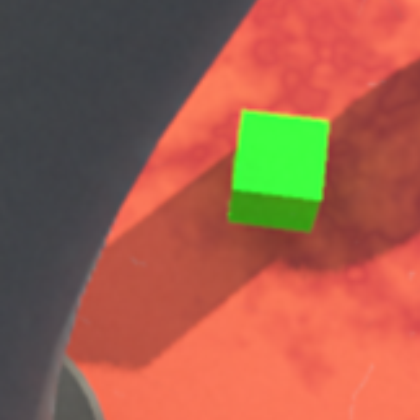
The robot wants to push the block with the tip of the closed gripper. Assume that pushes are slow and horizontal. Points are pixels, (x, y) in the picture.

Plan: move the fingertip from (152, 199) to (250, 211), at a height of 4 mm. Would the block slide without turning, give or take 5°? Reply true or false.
false
